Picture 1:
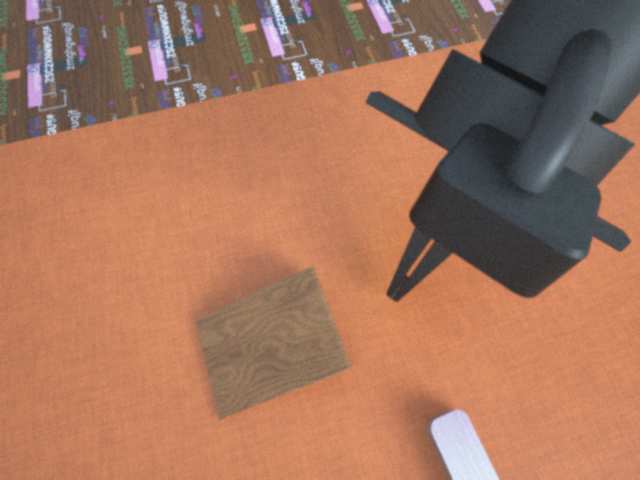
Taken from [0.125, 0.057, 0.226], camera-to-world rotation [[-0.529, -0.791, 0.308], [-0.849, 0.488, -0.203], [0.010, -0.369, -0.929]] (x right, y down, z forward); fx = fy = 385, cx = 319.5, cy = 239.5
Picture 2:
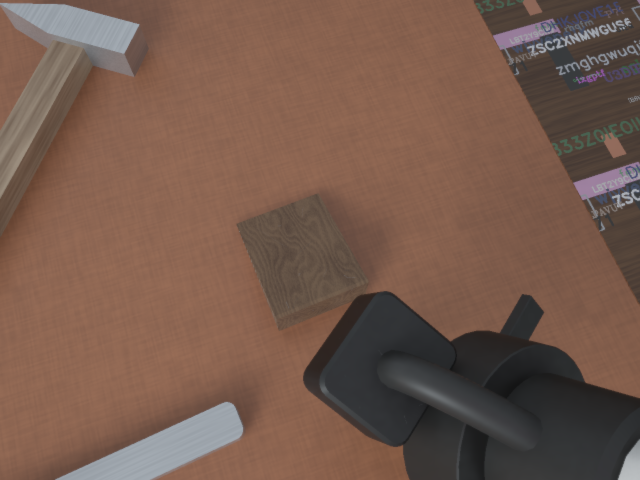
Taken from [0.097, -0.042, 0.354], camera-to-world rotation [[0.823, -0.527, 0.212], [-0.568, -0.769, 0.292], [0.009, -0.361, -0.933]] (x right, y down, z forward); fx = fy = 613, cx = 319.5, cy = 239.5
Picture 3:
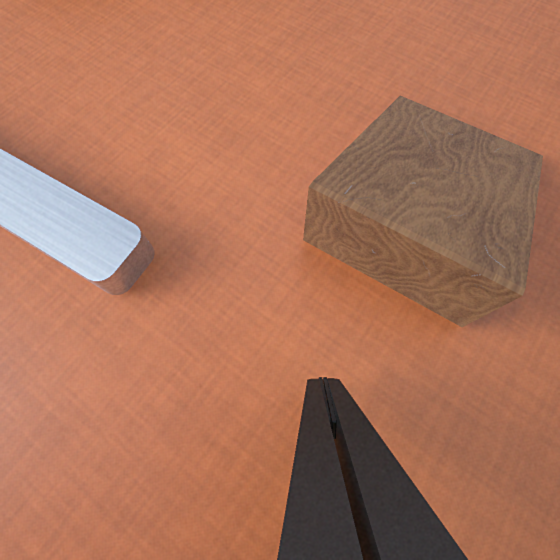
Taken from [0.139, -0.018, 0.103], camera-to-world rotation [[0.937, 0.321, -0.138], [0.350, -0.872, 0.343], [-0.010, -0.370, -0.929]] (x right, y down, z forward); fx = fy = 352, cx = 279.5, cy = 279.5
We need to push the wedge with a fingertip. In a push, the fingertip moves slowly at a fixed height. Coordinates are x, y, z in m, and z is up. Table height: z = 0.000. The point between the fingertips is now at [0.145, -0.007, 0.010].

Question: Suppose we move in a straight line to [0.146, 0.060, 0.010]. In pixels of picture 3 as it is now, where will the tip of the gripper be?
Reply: [389, 181]

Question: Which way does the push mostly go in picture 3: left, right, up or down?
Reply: up

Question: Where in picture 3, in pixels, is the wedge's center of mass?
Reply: [424, 203]

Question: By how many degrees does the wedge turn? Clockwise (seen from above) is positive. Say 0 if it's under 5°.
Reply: 21
